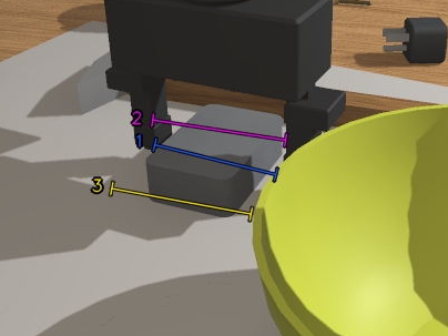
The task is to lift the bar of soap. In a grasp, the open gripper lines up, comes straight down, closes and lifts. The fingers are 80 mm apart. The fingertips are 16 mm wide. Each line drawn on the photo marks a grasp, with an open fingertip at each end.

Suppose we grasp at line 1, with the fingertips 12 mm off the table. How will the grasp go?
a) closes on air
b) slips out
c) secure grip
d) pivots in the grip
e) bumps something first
c
